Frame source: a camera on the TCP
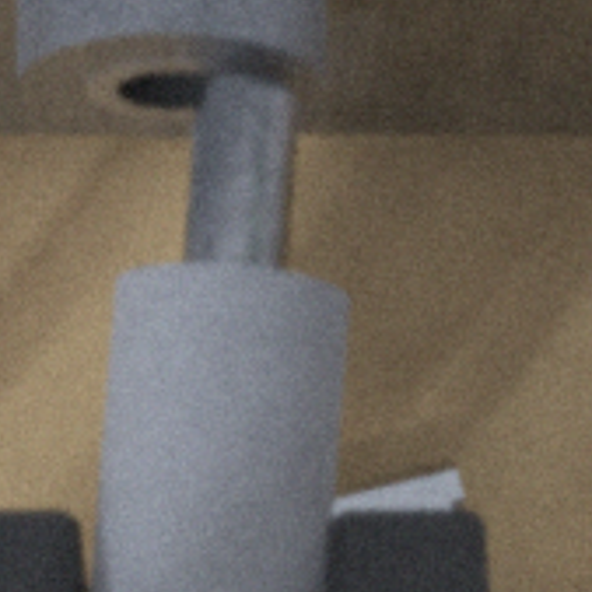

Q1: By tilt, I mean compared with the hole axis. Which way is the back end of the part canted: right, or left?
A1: It's canted left.
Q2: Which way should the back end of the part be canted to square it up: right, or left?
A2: It should be canted right.
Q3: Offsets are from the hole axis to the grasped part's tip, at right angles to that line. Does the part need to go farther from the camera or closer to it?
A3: Farther from the camera, by 2 mm.
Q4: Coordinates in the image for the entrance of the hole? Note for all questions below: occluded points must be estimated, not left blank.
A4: (171, 90)
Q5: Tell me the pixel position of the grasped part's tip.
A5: (249, 85)
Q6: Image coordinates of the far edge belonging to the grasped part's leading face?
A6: (248, 98)
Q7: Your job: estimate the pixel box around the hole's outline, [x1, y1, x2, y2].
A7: [115, 70, 226, 108]
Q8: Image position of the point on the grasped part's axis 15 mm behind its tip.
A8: (226, 369)
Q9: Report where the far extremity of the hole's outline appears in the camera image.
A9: (172, 108)
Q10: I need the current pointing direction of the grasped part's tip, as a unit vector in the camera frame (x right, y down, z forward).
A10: [0.08, -1.00, 0.04]
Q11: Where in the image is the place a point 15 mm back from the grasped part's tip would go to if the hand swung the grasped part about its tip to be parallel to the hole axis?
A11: (249, 370)
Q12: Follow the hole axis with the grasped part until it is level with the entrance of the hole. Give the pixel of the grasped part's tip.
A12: (249, 80)
